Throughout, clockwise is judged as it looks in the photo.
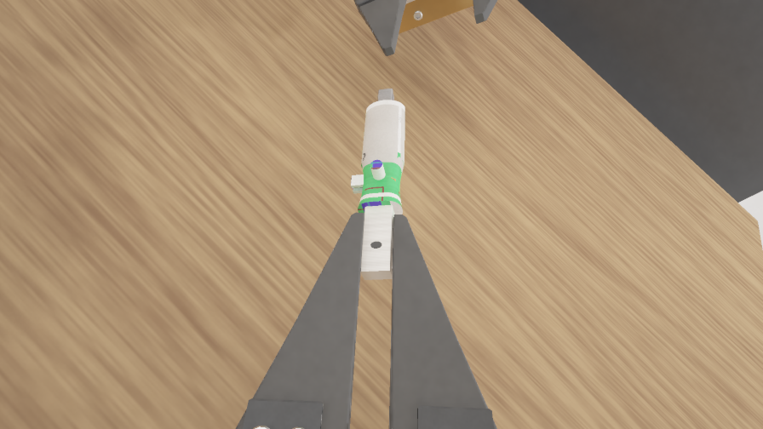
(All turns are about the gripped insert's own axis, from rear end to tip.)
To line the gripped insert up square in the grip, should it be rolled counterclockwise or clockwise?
clockwise
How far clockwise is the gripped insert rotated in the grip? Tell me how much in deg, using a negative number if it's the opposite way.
-11.9
